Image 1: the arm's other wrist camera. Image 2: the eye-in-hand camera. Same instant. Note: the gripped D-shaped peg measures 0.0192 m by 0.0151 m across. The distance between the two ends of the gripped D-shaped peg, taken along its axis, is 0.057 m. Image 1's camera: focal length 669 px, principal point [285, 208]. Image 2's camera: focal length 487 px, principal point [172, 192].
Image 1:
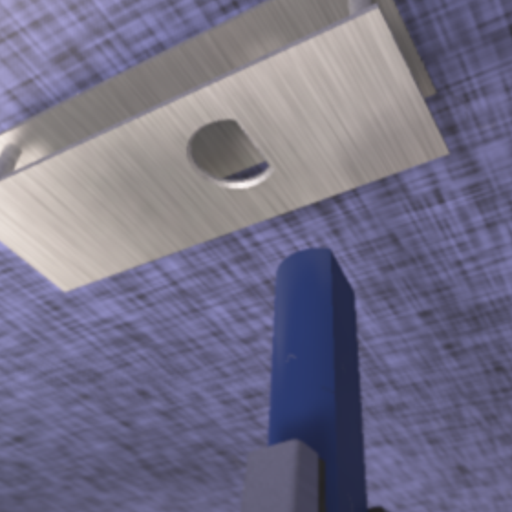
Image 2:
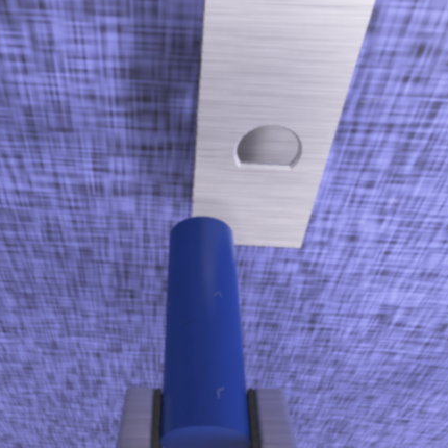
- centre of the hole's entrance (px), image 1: [232, 155]
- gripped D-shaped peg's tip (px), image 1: [319, 277]
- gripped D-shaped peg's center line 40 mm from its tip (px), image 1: [321, 451]
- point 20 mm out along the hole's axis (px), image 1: [224, 217]
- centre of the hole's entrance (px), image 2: [267, 152]
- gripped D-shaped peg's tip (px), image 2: [201, 238]
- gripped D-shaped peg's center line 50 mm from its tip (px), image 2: [204, 408]
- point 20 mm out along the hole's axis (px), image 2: [273, 195]
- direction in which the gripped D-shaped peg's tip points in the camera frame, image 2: [0.03, -0.70, 0.72]
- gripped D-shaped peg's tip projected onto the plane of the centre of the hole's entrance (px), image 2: [202, 179]
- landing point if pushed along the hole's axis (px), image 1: [318, 192]
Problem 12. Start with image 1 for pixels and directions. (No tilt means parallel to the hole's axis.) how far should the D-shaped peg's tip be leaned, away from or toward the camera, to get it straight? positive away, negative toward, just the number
-2°
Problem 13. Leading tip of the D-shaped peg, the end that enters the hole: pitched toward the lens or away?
Away
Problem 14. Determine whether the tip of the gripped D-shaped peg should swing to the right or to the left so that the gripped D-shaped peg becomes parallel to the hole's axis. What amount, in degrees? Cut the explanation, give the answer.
0°
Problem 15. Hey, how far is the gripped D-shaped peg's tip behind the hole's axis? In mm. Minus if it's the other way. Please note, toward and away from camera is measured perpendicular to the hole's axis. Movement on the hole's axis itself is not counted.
10.6
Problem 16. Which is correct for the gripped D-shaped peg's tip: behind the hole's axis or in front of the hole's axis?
behind
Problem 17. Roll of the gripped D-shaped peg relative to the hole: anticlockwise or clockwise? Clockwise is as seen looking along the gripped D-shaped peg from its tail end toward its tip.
clockwise
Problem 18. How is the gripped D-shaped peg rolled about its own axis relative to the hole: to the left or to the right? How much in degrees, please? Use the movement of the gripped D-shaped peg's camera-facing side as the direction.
right, 6°
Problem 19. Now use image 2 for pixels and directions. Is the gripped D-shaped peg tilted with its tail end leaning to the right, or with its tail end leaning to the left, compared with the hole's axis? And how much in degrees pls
right, 1°
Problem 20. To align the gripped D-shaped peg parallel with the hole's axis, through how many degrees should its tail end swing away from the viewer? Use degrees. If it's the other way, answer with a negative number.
-1
